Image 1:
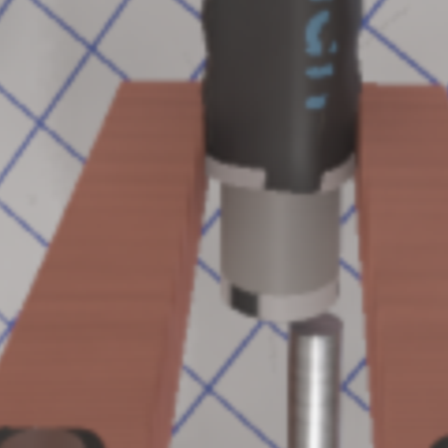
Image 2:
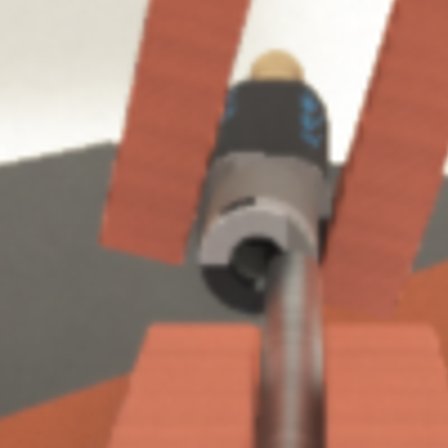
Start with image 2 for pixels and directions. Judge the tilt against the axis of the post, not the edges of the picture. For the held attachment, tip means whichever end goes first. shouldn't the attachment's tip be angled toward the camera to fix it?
yes

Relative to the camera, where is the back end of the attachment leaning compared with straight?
Toward the camera

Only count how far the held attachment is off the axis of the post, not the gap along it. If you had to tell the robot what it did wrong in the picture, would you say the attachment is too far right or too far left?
I'd say it's too far left.

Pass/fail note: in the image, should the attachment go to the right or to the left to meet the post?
To the right
